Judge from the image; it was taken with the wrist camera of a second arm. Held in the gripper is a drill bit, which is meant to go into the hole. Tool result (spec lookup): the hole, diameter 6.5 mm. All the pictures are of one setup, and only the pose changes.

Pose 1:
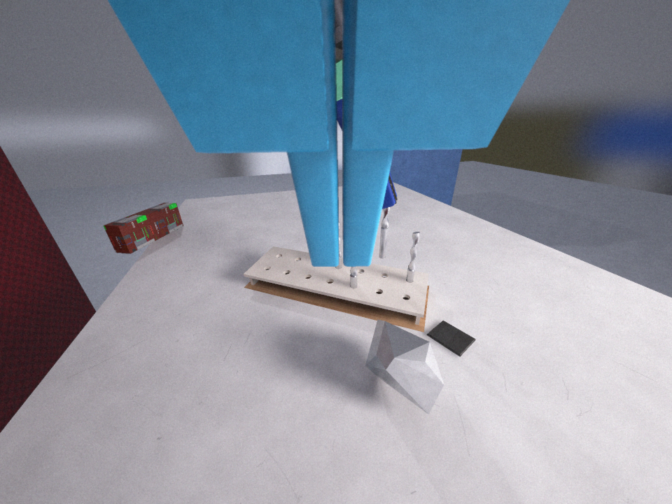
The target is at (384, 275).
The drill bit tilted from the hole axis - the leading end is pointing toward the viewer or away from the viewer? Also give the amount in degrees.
4° toward
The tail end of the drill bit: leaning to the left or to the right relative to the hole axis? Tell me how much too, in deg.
0°
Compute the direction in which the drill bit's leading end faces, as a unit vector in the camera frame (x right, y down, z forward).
[0.03, 0.87, 0.50]

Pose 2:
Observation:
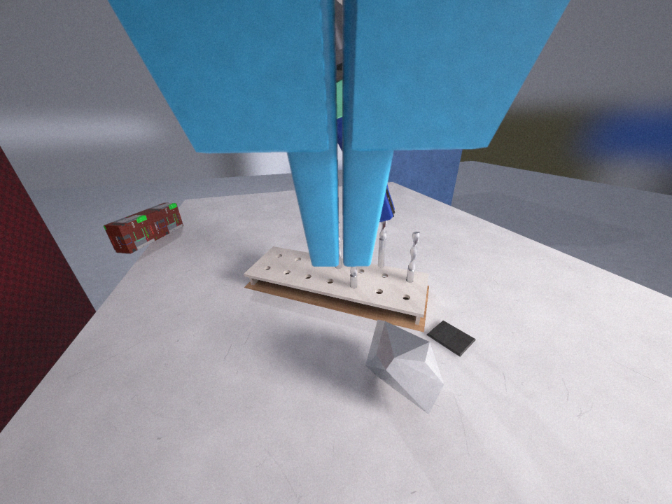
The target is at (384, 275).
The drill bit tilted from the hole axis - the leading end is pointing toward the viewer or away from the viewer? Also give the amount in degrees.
0°
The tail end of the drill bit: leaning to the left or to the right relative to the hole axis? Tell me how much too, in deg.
0°
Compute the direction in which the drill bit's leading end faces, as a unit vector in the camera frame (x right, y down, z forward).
[0.05, 0.84, 0.55]

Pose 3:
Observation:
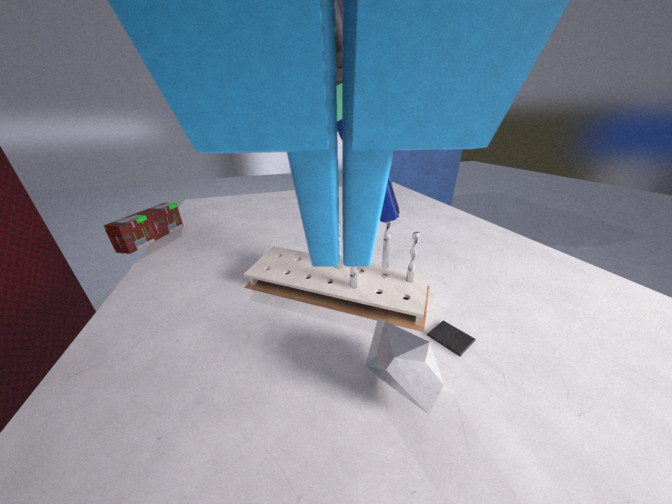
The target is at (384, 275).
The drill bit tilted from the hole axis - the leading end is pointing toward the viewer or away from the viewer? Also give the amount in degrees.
0°
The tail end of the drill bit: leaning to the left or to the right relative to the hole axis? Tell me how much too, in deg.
0°
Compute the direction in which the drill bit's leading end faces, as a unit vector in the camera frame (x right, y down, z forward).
[0.05, 0.84, 0.55]

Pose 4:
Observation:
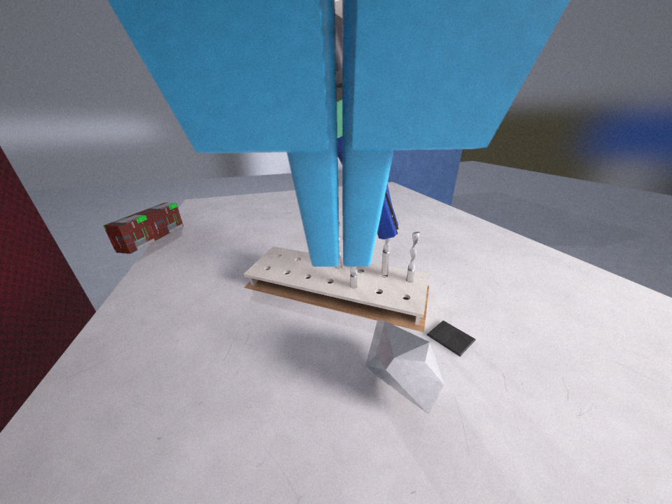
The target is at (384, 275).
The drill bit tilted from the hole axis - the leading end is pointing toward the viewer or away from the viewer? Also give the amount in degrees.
12° away
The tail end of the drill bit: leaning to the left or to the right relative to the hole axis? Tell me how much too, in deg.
0°
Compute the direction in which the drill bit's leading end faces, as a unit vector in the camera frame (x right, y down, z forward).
[0.09, 0.71, 0.70]

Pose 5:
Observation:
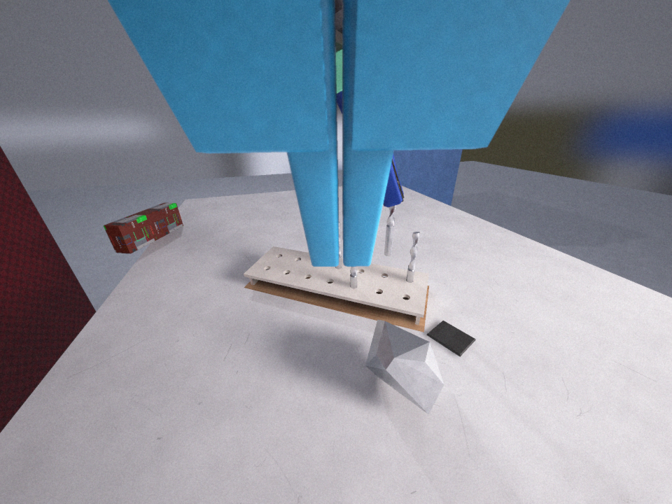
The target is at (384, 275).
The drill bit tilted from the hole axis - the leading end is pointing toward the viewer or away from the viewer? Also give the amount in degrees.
2° away
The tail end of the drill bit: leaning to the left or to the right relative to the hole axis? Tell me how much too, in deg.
1° right
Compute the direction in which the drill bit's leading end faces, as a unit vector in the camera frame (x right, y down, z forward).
[0.04, 0.82, 0.58]

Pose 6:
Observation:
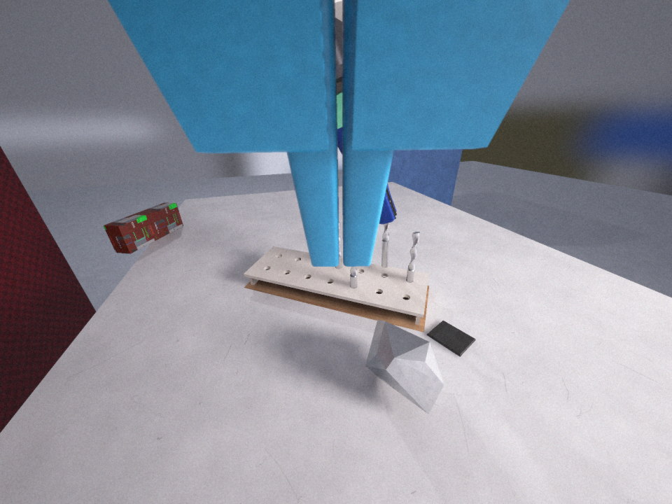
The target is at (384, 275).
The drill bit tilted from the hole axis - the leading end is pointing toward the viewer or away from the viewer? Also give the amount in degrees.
1° away
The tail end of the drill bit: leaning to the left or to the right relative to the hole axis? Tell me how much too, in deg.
2° left
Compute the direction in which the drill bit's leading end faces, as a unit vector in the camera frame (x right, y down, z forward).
[0.08, 0.83, 0.55]

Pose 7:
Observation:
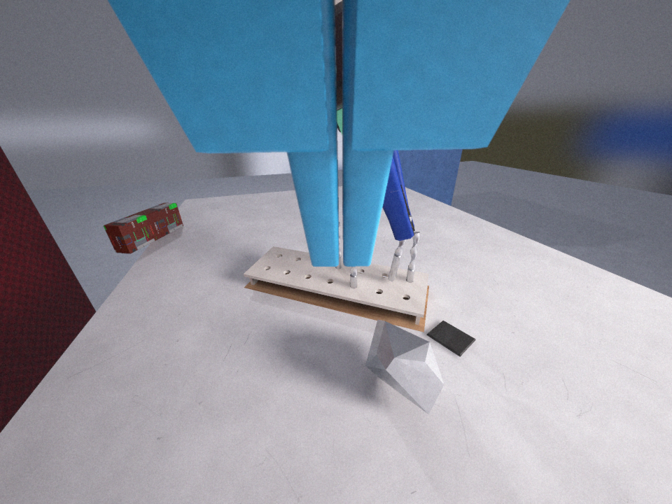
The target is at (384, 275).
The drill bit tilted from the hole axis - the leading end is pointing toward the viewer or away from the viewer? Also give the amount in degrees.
5° away
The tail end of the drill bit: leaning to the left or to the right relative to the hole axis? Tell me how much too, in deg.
7° right
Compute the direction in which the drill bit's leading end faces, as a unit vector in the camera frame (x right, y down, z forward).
[-0.05, 0.77, 0.63]

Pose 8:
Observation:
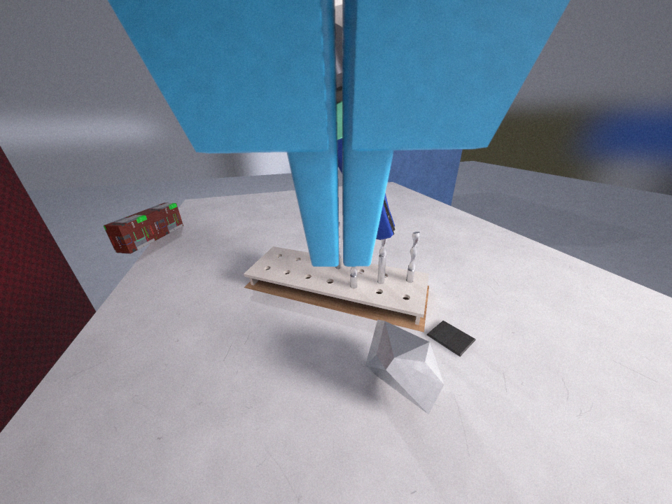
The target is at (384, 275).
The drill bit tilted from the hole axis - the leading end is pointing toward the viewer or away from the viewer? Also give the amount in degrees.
1° toward
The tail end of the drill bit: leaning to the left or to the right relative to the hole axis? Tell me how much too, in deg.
0°
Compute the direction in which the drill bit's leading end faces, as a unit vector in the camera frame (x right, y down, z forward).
[0.04, 0.84, 0.54]
